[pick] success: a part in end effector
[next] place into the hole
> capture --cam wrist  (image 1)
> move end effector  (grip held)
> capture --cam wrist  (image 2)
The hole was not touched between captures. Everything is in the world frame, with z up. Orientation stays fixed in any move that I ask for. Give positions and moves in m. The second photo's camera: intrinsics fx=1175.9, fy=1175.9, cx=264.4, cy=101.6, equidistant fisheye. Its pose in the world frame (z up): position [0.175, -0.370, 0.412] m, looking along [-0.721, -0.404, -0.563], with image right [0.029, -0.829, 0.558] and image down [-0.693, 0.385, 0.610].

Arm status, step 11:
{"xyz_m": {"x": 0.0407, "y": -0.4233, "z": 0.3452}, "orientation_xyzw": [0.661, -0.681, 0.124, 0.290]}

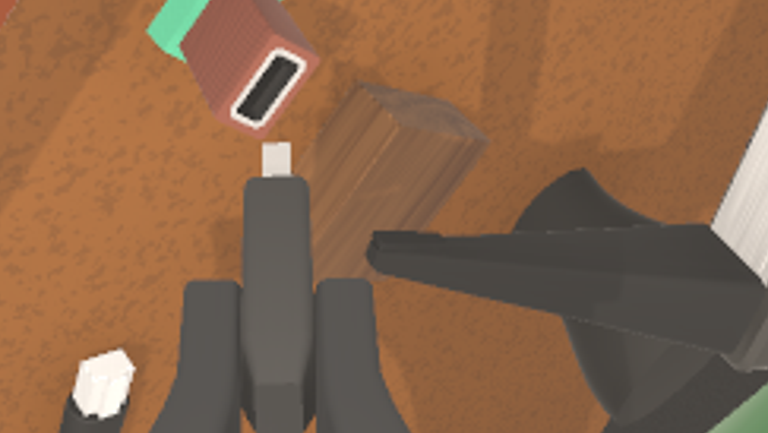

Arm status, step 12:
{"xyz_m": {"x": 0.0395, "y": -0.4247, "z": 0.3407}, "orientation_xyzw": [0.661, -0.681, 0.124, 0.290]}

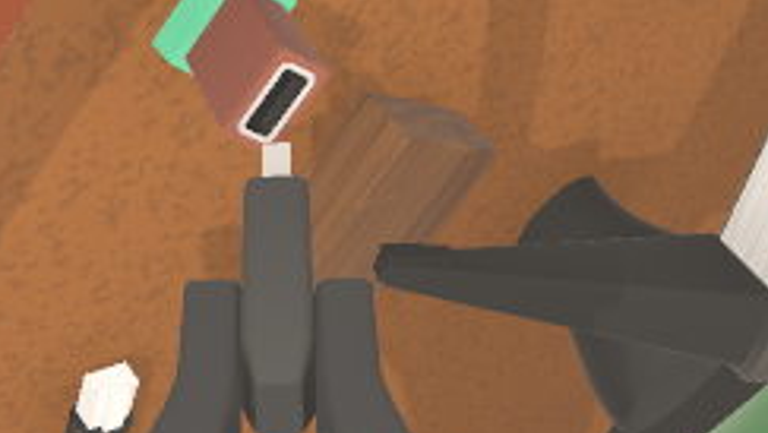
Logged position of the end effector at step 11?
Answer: {"x": 0.0407, "y": -0.4233, "z": 0.3452}
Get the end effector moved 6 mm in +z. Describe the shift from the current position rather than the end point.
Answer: {"x": 0.0000, "y": 0.0000, "z": 0.0060}
